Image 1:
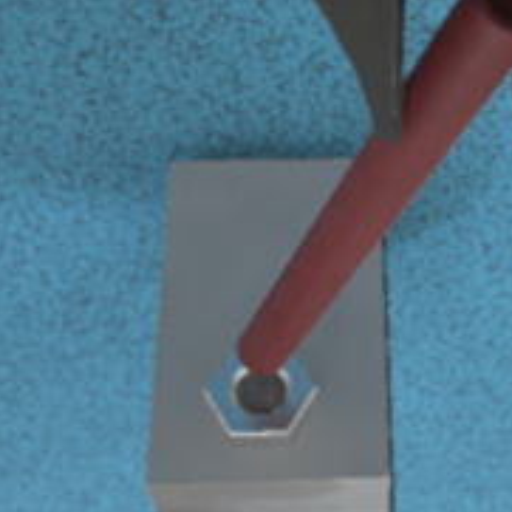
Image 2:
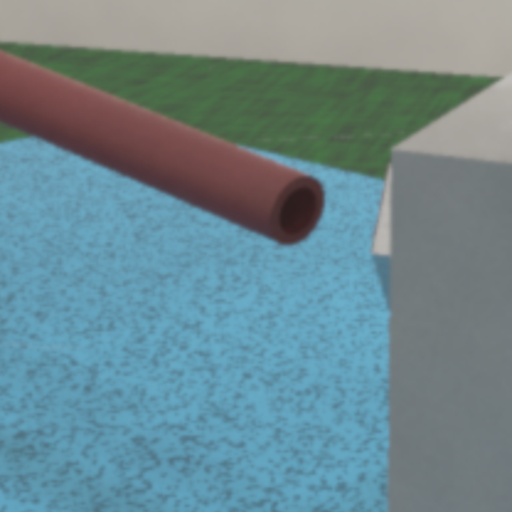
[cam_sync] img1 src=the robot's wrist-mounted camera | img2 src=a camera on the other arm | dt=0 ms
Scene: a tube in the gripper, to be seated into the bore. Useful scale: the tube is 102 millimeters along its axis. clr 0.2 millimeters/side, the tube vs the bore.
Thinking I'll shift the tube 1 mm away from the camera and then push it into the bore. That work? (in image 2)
No. That move goes the wrong way. Swing the tube's tail end 13° down in the image and 16° towards the camera, pivoting on its leading end. Move the tube 1 mm towards the camera. Then slide it straight in.
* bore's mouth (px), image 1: (260, 388)
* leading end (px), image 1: (262, 350)
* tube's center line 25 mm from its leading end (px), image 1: (301, 294)
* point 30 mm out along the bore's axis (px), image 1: (245, 305)
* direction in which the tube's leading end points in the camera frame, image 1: [-0.37, 0.39, 0.84]
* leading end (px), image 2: (298, 210)
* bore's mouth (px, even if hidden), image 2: (403, 224)
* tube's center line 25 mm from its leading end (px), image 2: (154, 150)
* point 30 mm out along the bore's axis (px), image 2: (168, 196)
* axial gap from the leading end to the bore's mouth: 14 mm
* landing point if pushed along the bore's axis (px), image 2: (407, 224)
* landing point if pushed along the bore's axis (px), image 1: (268, 386)

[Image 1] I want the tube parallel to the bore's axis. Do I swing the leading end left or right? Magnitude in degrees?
17° right

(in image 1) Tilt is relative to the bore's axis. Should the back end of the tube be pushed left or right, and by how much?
Left, 17°
